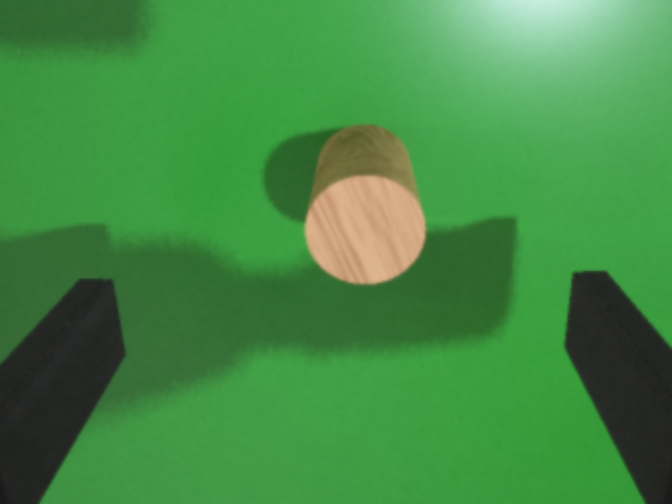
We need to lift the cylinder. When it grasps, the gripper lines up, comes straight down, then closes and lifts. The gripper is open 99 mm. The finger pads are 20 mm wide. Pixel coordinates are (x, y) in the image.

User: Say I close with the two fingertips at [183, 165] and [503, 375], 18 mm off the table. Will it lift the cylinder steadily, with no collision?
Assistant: No
